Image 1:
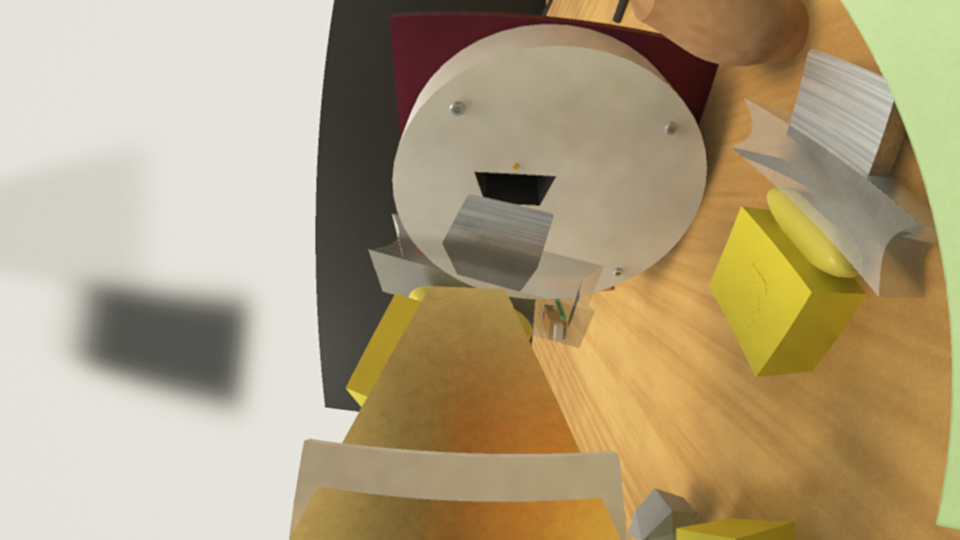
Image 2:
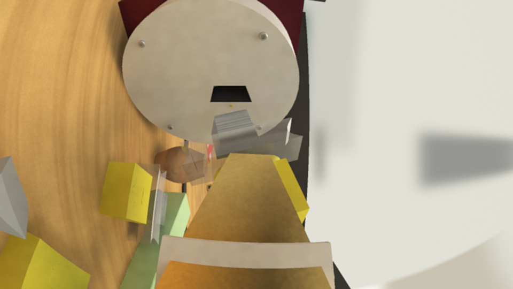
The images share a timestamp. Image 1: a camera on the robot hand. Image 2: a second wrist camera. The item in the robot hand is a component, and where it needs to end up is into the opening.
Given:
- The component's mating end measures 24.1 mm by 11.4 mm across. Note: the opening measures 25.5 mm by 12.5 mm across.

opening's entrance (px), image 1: (513, 189)
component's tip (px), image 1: (510, 217)
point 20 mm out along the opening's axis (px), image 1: (515, 233)
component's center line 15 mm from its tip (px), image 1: (493, 257)
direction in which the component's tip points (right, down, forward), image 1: [0.32, -0.75, 0.57]
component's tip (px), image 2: (231, 120)
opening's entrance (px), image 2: (230, 94)
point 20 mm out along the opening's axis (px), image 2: (227, 118)
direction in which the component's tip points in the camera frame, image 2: [-0.29, -0.72, 0.63]
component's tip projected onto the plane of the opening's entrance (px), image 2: (233, 98)
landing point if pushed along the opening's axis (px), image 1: (509, 180)
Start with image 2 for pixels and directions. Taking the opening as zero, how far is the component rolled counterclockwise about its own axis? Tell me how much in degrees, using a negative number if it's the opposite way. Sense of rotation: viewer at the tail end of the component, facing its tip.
1
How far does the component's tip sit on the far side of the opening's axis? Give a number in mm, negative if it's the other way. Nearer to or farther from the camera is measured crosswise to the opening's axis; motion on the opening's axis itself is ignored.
3.3
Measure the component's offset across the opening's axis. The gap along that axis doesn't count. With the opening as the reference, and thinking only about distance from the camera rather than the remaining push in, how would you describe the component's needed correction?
Closer to the camera
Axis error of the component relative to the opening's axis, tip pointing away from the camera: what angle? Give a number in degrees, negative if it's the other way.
6
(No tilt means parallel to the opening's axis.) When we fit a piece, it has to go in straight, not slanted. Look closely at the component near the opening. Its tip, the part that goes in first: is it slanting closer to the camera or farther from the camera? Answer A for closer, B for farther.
B
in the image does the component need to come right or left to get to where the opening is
left
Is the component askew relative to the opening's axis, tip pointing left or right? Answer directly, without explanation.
left
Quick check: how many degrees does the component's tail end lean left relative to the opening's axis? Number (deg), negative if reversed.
-16
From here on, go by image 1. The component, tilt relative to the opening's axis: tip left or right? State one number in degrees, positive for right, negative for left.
17
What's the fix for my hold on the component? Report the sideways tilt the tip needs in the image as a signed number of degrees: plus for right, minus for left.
-17°
